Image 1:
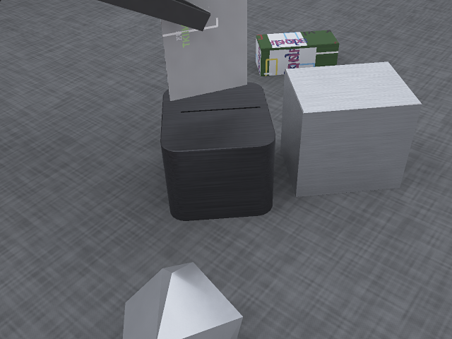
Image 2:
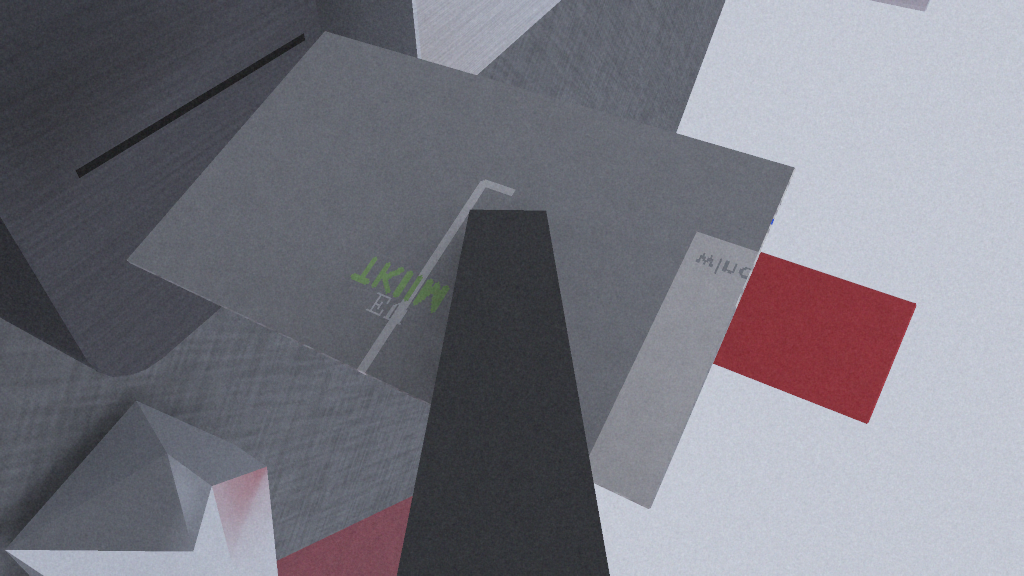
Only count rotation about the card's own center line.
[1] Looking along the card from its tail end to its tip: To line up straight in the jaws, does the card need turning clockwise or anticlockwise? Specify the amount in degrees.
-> clockwise, 17°

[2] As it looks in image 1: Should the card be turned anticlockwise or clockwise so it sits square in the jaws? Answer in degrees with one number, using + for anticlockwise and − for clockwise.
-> -17

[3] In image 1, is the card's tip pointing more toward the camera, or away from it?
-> away

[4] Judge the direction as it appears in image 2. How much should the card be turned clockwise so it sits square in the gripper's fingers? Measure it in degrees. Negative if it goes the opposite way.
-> 17
